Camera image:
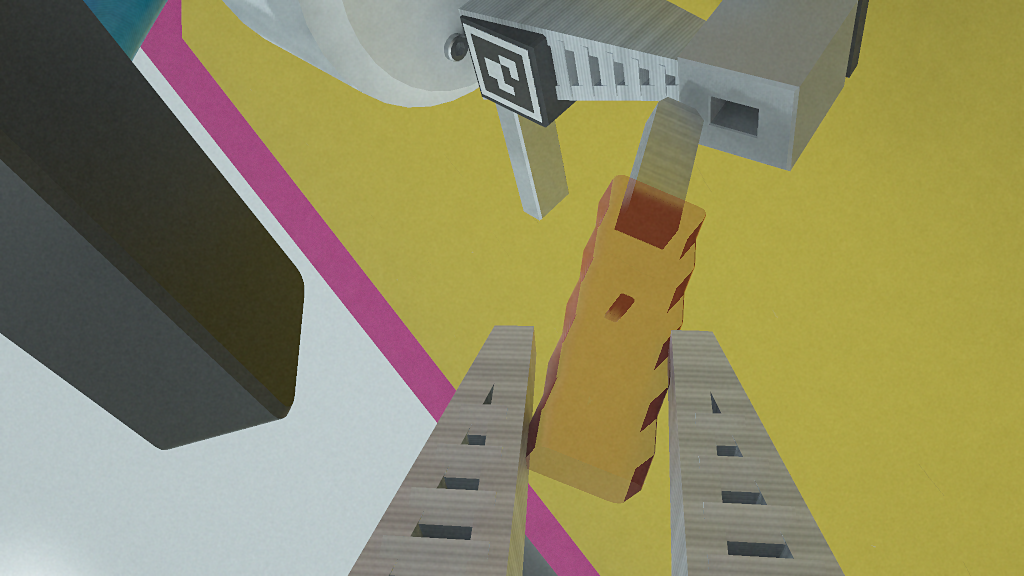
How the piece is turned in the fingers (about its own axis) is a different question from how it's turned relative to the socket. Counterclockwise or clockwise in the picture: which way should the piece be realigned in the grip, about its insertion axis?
counterclockwise
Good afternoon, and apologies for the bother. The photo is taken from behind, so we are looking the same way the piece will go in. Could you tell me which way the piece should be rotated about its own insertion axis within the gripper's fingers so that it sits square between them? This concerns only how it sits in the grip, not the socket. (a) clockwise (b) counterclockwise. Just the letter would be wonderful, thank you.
b
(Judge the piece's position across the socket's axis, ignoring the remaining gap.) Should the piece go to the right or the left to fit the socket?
It should go to the right.
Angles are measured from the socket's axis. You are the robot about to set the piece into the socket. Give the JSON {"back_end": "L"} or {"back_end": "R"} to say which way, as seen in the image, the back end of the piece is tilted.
{"back_end": "R"}
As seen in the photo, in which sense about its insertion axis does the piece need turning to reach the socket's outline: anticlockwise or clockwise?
anticlockwise
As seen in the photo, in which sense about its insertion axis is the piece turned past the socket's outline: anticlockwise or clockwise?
clockwise
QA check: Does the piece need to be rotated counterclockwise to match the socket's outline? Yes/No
Yes
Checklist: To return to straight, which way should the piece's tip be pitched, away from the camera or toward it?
The tip should be pitched 8° toward the camera.
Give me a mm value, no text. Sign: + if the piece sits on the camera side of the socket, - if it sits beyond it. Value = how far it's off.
-1.5
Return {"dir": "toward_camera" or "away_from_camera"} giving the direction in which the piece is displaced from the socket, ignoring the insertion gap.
{"dir": "away_from_camera"}
